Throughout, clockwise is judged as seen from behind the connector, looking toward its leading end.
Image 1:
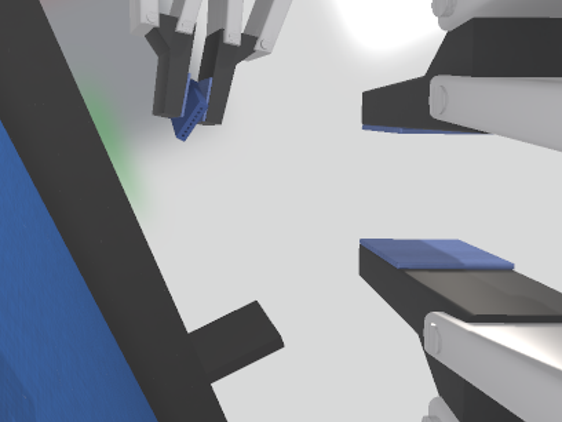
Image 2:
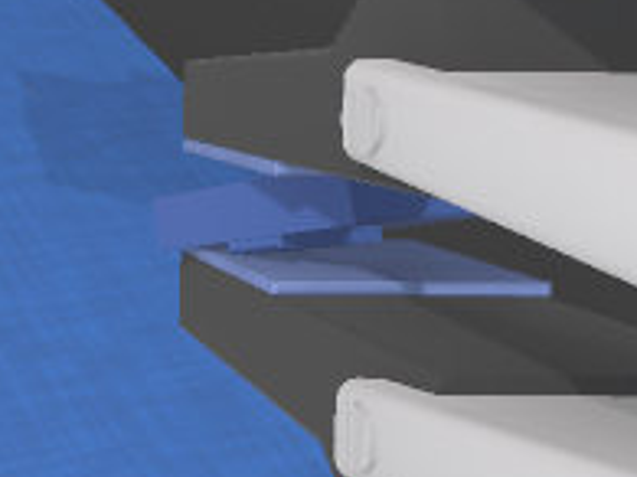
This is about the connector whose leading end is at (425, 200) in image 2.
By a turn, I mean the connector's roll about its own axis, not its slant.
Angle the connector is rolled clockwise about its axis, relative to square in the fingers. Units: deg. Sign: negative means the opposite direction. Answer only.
-16
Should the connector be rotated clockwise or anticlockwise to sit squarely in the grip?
clockwise
